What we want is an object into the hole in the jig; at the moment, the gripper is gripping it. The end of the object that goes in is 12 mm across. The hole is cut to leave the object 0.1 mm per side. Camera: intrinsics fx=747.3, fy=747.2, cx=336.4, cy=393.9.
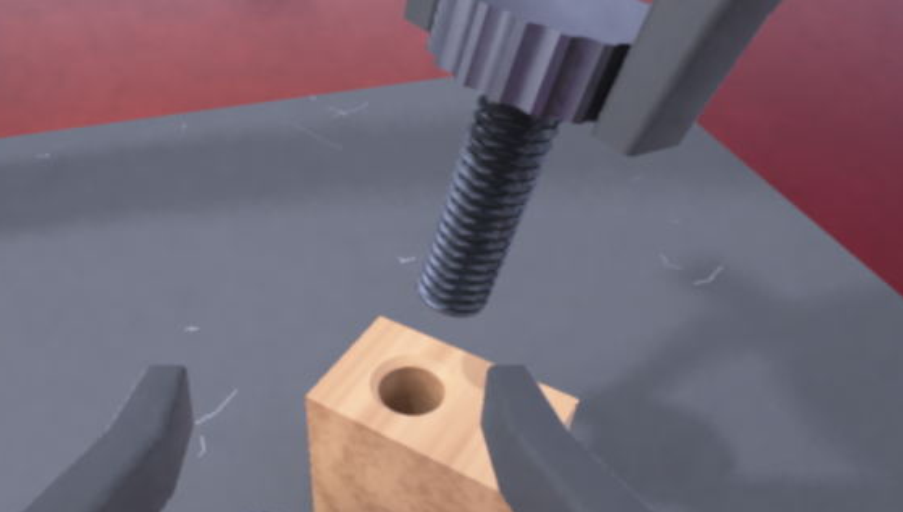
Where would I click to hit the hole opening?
(412, 384)
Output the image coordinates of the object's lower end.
(450, 295)
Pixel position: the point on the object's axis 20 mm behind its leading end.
(491, 186)
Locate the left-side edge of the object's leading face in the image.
(416, 287)
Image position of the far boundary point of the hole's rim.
(414, 360)
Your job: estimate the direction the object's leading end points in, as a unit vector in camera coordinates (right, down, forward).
[-0.19, 0.70, 0.69]
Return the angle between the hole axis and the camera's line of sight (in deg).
43
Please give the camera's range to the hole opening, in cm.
13.6 cm
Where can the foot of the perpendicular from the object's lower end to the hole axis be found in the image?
(418, 302)
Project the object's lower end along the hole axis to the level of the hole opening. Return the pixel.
(440, 378)
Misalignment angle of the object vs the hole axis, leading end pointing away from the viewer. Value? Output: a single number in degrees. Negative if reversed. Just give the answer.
-5
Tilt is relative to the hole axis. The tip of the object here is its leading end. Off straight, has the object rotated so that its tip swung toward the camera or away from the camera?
Toward the camera
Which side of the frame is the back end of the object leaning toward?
Right
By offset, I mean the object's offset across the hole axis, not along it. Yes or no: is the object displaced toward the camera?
No
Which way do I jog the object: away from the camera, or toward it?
toward
